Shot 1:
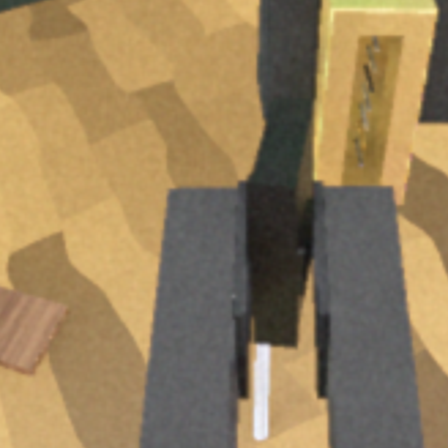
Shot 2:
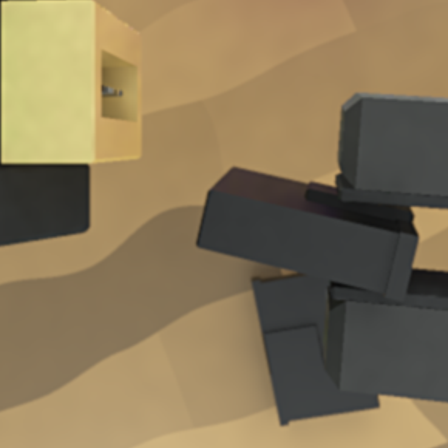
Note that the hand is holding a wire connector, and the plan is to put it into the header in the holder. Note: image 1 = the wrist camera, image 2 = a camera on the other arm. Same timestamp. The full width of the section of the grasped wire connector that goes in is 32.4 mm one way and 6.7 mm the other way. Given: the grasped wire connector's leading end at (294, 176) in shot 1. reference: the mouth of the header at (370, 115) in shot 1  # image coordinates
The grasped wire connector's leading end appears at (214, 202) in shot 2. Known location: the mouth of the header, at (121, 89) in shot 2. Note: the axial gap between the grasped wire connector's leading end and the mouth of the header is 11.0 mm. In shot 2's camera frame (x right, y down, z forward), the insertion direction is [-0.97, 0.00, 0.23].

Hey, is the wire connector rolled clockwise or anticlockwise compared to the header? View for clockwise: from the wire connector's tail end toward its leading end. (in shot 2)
Anticlockwise

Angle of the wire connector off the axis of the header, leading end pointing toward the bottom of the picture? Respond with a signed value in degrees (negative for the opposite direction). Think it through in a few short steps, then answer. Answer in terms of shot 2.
Leading end at (214, 202)
20 mm back along its center line: (380, 241)
If it were straight, that would be at (384, 204)
The difference has a component of 37.2 px toward the bottom of the picture
At about 8.36 px/mm, that's 37.2 / 8.36 = 4.4 mm
Its tail end leans asin(4.4 / 20) = 13° that way, so its leading end points toward the top of the picture
So: -13

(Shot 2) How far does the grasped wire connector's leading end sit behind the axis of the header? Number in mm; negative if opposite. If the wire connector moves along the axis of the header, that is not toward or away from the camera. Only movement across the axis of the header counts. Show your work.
Shot 2: leading end at (214, 202), header at (121, 89)
Shot 1: leading end at (294, 176), header at (370, 115)
Let g be the gap along the axis, d the offset away from shot 2's camera, and s the offset downward in shot 2
s ≈ 13.9 mm
In shot 2 it looks 11.4 mm out along the axis: 0.99 g + 0.13 d - 0.01 s = 11.4
In shot 1 it looks 7.1 mm out along the axis: 0.62 g + 0.75 d - 0.23 s = 7.1
Solving: g = 11.1 mm, d = 4.6 mm
So: 4.6

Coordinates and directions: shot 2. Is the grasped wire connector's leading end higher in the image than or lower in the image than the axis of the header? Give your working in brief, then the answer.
Leading end at (214, 202), header at (121, 89)
Gap along the axis ≈ 11.0 mm
Pushed straight in, it lands at (125, 201)
Its miss has a component of 112.2 px toward the bottom of the picture
Scale that way ≈ 8.09 px/mm
Offset = 112.2 / 8.09 = 13.9 mm
So: Lower

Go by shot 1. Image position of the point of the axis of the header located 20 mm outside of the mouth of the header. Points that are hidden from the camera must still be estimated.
(387, 192)

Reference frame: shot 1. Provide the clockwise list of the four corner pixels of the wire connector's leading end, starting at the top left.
(272, 95), (315, 98), (313, 249), (276, 245)

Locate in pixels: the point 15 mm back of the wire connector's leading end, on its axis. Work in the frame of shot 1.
(281, 237)

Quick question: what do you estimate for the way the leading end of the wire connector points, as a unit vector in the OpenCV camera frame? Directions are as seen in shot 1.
[0.14, -0.70, 0.70]

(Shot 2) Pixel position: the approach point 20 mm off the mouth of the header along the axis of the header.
(289, 87)

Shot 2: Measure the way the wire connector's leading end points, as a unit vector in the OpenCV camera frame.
[-0.94, -0.22, 0.25]

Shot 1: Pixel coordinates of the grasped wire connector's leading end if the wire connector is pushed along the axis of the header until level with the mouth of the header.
(289, 135)

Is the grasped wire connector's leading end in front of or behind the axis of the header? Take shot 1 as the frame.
Behind

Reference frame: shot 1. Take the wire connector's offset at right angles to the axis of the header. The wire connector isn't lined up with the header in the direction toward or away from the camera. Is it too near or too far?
Too far

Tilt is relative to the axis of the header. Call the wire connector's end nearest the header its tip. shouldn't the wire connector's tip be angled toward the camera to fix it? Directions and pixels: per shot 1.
yes

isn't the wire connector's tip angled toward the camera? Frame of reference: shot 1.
no
